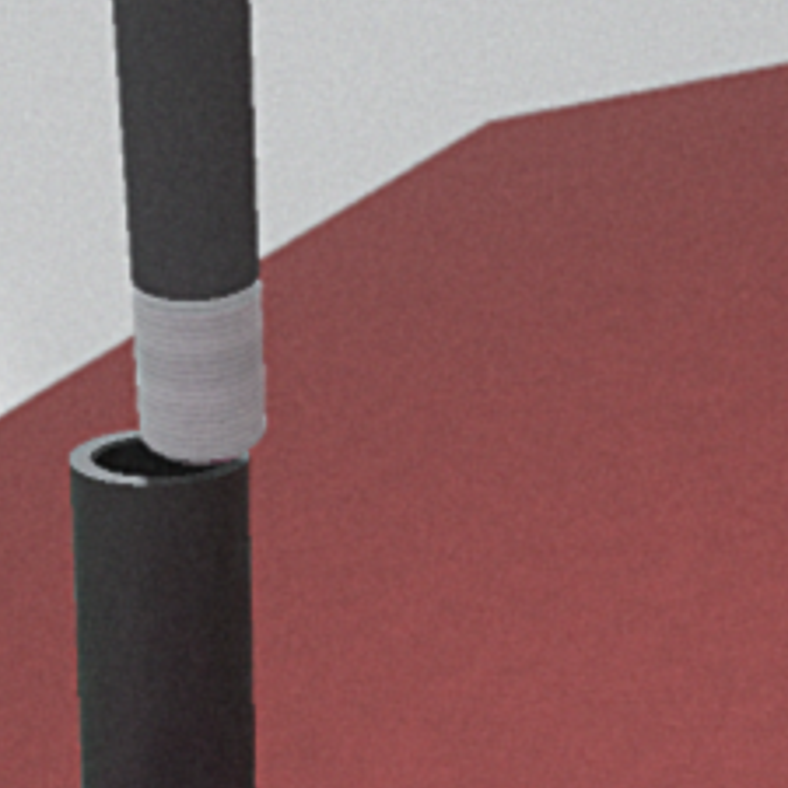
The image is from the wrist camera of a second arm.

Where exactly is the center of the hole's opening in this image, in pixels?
x=159, y=455

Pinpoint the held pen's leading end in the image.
x=203, y=440

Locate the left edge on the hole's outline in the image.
x=94, y=456

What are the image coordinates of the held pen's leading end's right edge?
x=251, y=438

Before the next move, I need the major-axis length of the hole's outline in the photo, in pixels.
129

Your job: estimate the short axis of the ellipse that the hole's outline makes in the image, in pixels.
40

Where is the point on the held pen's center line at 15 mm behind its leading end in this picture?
x=193, y=240

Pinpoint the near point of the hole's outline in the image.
x=158, y=476

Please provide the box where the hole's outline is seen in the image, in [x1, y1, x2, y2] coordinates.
[94, 436, 223, 476]

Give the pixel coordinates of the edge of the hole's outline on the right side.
x=223, y=453

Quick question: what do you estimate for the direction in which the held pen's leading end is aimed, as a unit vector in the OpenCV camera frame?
[0.06, 0.94, 0.34]

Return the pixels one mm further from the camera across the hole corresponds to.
4.4

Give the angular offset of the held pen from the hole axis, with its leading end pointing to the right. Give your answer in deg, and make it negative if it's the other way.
+2

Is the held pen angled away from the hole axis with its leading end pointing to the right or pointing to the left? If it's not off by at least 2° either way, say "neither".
neither

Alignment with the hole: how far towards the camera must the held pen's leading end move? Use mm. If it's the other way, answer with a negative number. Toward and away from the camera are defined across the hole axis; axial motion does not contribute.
-1

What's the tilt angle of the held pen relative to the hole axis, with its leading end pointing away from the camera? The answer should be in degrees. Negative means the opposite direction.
+13

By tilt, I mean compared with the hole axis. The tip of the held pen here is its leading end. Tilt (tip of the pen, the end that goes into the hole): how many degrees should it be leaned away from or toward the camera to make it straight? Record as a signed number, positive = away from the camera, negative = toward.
-13°
